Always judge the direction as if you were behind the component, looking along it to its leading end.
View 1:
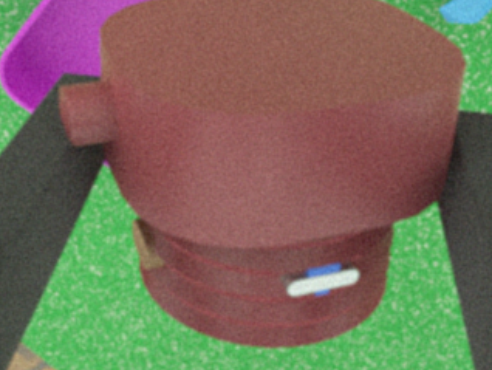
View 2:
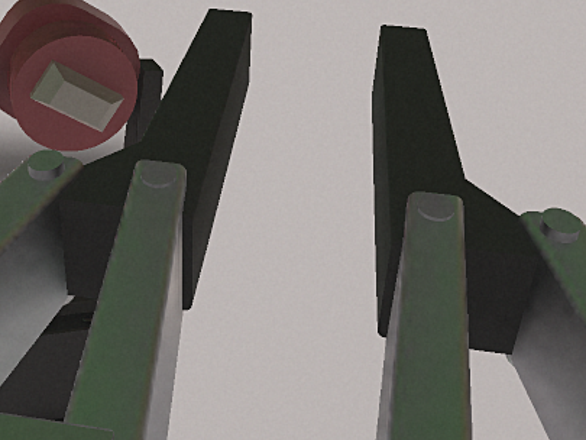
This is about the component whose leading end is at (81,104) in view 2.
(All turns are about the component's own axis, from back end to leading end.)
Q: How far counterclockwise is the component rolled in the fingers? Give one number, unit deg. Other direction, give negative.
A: +26
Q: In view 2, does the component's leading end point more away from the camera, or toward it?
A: Toward
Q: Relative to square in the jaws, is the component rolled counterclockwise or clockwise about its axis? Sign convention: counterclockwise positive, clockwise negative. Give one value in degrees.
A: +26
